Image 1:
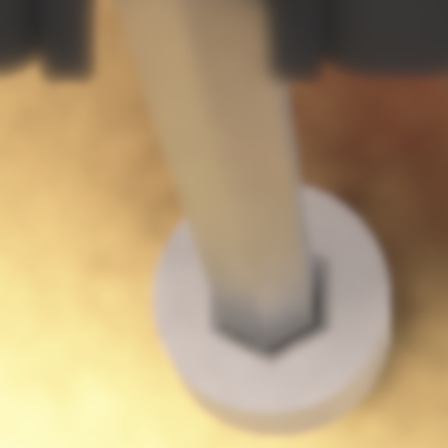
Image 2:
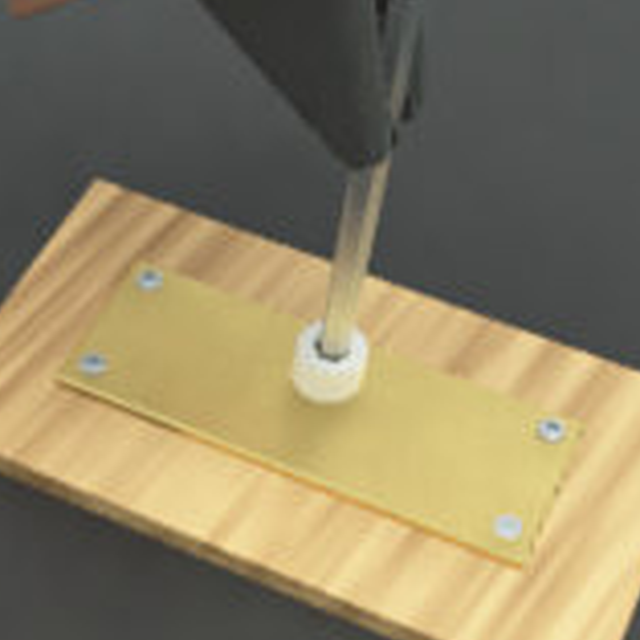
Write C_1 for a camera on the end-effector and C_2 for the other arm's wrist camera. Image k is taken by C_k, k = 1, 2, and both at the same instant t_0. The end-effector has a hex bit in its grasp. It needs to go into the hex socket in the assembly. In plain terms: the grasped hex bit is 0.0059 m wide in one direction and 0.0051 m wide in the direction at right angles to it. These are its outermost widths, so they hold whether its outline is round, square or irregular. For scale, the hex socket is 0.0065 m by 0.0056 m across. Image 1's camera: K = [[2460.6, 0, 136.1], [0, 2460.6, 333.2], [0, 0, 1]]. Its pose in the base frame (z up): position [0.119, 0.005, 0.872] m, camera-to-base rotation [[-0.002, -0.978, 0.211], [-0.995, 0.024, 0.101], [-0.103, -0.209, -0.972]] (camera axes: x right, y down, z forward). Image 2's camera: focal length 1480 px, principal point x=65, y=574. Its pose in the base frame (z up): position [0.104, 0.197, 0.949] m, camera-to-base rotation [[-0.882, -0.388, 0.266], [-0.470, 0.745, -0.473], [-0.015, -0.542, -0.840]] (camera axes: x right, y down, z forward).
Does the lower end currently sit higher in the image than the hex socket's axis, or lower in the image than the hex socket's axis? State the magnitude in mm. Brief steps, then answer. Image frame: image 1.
Lower end at x=267, y=299, hex socket at x=269, y=296
Gap along the axis ≈ 0.2 mm
Pushed straight in, it lands at x=268, y=299
Its miss has a component of 3.5 px down in the image
Scale that way ≈ 17.56 px/mm
Offset = 3.5 / 17.56 = 0.2 mm
So: lower, 0.2 mm
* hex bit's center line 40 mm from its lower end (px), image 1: x=215, y=73
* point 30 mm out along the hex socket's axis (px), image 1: x=235, y=142
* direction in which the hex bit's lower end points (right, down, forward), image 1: [0.10, 0.21, 0.97]
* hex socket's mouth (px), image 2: x=332, y=347
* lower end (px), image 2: x=333, y=347
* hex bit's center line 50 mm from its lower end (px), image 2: x=376, y=135
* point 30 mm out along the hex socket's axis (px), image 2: x=356, y=228
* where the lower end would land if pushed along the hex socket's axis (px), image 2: x=333, y=348

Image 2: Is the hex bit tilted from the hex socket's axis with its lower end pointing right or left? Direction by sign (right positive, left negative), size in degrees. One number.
0
